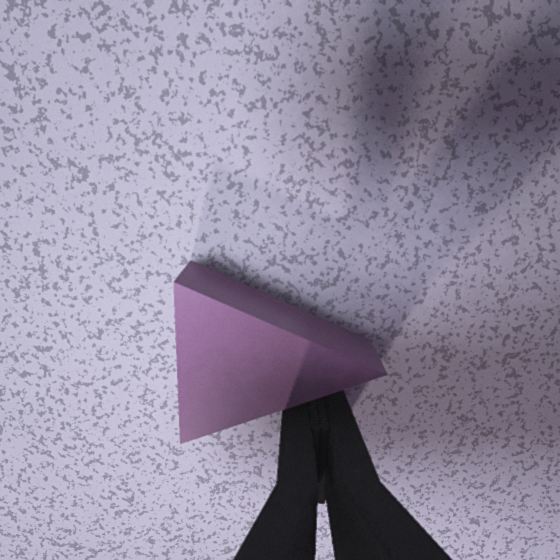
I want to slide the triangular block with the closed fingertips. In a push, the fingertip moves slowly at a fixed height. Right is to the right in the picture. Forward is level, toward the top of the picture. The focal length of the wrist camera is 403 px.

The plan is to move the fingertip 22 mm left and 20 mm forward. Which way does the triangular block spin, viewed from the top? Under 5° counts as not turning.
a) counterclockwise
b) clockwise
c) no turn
b
